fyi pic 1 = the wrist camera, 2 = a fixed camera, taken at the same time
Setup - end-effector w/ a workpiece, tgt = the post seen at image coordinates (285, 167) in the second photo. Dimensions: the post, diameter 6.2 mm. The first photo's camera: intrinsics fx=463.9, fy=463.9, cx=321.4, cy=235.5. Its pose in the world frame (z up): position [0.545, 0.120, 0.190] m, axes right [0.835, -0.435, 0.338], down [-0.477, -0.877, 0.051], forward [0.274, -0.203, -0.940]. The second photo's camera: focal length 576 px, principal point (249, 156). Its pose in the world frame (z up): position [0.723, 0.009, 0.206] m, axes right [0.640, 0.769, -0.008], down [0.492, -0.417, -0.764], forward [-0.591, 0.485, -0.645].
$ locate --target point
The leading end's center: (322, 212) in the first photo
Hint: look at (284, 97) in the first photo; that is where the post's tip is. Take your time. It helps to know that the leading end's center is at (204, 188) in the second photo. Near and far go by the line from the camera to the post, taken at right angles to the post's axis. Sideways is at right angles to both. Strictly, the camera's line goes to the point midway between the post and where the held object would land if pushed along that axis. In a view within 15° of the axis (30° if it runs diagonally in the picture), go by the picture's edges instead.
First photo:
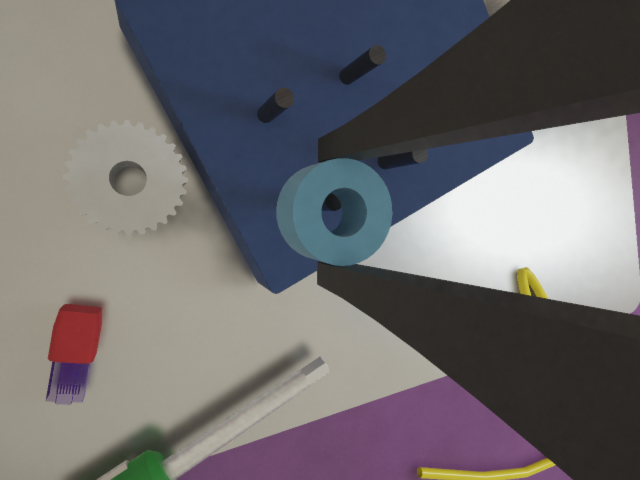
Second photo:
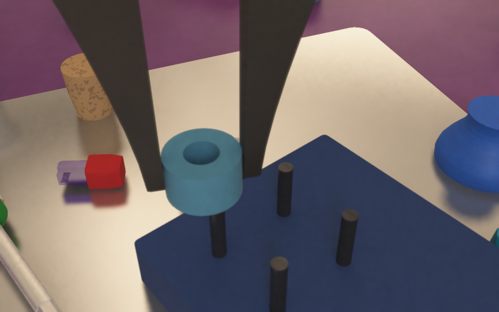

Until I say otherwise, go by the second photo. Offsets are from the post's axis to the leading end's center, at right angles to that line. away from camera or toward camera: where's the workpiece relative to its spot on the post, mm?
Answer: toward camera, 17.3 mm
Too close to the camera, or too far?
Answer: Too close.
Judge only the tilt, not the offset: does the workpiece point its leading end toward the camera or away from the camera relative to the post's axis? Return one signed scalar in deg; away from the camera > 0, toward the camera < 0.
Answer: 0
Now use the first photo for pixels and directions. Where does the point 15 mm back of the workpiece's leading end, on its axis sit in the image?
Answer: (340, 212)
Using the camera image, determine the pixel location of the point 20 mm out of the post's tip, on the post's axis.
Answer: (304, 80)
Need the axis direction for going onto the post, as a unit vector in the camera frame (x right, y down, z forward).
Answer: [-0.34, -0.05, 0.94]
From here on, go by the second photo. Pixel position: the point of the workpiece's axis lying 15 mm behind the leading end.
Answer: (201, 158)
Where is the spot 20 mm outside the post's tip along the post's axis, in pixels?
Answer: (287, 128)
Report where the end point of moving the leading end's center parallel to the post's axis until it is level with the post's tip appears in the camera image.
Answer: (205, 197)
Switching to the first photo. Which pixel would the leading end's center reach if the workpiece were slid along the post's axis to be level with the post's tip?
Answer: (317, 212)
